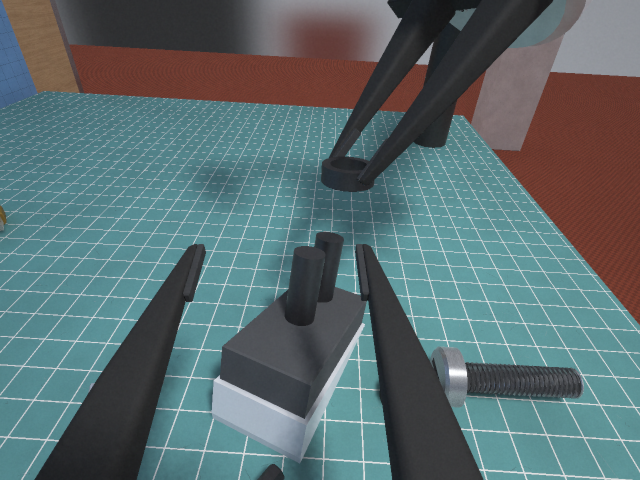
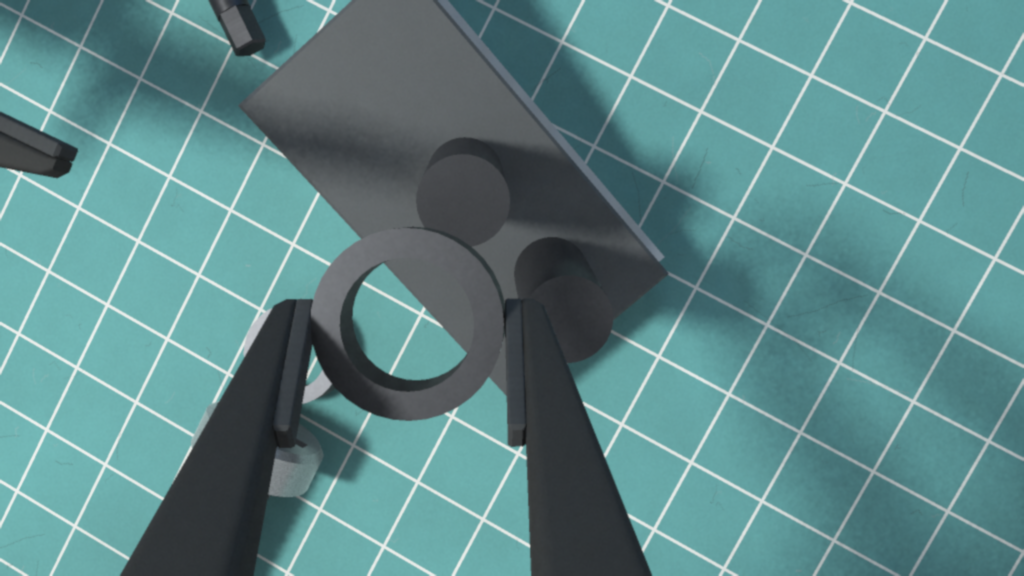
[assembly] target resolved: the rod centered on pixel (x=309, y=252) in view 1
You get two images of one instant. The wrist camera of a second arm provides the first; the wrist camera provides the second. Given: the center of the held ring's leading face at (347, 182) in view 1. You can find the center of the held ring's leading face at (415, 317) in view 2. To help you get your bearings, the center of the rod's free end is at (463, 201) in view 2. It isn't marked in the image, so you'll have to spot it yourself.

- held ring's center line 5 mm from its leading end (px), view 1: (348, 172)
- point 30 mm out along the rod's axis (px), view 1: (318, 196)
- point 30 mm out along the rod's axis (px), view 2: (460, 230)
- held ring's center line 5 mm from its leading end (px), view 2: (410, 321)
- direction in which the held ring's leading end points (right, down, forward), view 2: [0.03, -0.08, 1.00]
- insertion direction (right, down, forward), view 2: [-0.04, -0.23, 0.97]
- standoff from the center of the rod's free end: 39.3 mm
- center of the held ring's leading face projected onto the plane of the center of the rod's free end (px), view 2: (428, 260)
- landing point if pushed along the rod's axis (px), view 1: (333, 256)

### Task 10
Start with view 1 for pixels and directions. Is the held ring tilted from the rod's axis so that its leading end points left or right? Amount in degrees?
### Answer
5° right

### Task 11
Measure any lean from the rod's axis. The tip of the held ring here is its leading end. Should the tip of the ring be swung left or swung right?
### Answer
It should be swung left.

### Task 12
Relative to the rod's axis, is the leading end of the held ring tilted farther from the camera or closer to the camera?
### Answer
farther

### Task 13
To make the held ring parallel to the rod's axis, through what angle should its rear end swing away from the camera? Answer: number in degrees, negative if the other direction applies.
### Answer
8

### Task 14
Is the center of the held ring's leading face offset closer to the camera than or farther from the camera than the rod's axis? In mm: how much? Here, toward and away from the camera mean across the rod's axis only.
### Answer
0.1 mm closer
